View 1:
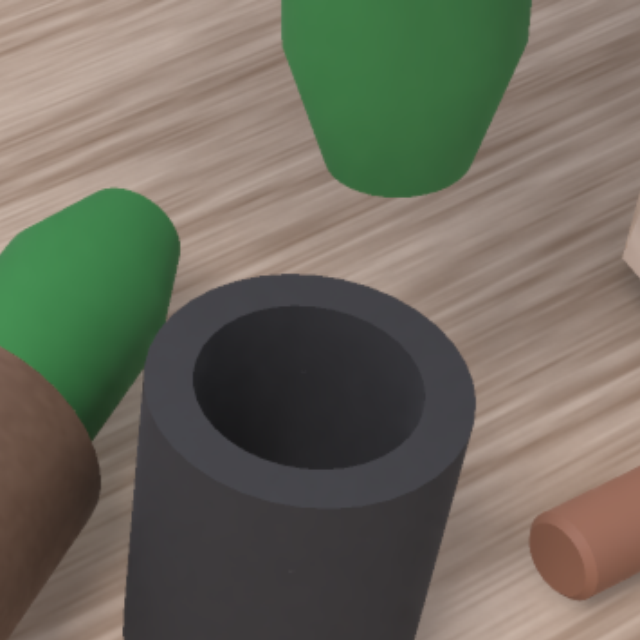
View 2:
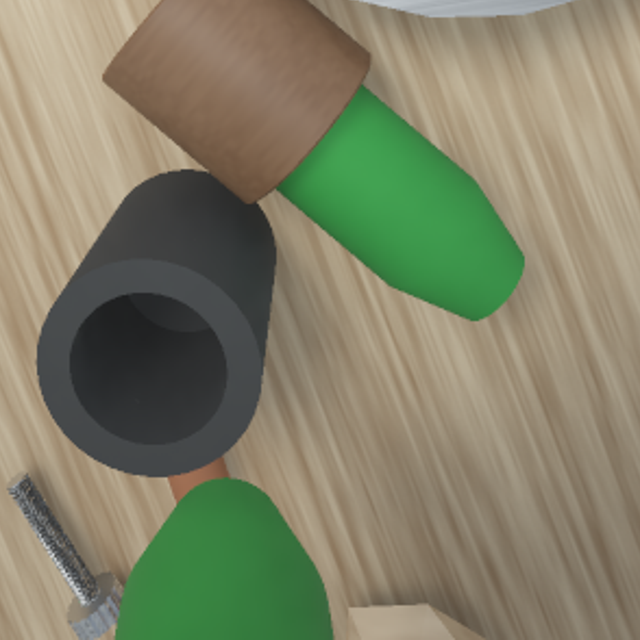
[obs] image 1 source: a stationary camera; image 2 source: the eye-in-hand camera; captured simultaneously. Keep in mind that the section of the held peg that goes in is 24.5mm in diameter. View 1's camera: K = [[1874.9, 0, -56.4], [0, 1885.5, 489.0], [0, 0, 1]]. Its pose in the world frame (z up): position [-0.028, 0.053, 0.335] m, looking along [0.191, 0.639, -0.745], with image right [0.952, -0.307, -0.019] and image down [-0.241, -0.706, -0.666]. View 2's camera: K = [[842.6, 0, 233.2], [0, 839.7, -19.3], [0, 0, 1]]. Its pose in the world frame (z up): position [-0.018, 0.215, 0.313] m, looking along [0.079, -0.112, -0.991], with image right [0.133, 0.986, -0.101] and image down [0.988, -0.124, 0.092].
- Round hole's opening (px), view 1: (308, 384)
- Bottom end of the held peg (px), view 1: (398, 155)
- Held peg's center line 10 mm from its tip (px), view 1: (401, 73)
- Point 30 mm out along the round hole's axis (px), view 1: (347, 163)
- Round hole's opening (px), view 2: (147, 369)
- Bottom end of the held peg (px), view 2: (225, 535)
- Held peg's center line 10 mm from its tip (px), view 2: (225, 589)
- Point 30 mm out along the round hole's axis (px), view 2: (97, 506)
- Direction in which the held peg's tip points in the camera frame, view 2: [0.00, 0.00, 1.00]
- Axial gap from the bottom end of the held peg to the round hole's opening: 18.1 mm
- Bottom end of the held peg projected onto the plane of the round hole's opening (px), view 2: (238, 448)
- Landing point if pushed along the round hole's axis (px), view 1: (372, 282)
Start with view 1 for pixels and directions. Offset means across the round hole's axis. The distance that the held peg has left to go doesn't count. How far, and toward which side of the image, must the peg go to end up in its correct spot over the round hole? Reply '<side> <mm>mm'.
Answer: left 4.8mm
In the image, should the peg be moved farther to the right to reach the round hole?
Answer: No
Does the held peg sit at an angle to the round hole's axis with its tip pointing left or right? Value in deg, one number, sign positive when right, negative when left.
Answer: +7
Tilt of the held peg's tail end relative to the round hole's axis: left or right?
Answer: Left
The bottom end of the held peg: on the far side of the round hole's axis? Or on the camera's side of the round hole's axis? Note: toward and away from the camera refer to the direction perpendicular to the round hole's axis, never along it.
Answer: Far side
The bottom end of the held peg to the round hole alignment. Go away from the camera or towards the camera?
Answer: Towards
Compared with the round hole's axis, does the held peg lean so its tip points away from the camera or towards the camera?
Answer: Towards
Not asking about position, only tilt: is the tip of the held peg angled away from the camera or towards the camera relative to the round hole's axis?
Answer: Towards
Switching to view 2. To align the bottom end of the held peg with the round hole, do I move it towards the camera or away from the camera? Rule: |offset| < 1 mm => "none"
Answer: Towards
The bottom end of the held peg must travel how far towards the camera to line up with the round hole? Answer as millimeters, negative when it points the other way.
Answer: +8.5
